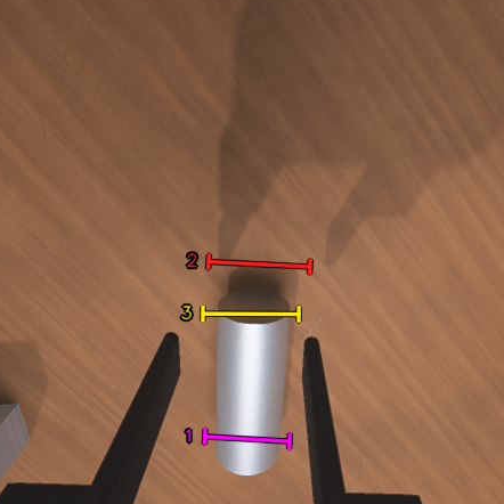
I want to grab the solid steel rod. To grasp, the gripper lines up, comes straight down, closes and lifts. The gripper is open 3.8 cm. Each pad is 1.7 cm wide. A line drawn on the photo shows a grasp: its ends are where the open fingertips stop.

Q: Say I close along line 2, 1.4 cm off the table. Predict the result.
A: The fingers miss it, and close on air.
